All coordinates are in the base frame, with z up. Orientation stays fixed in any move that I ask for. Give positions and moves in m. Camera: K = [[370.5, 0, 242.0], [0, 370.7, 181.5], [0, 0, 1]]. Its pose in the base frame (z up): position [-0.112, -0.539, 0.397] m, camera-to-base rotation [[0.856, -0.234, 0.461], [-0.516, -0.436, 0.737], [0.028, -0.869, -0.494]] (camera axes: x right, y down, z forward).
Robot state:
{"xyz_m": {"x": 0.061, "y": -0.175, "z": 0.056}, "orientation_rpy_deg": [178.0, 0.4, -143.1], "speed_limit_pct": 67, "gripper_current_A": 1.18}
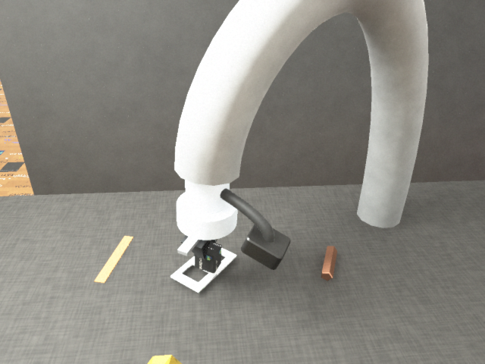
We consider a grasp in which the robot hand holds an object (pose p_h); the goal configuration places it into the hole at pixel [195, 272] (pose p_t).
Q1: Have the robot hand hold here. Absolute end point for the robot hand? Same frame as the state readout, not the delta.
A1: {"x": 0.061, "y": -0.175, "z": 0.056}
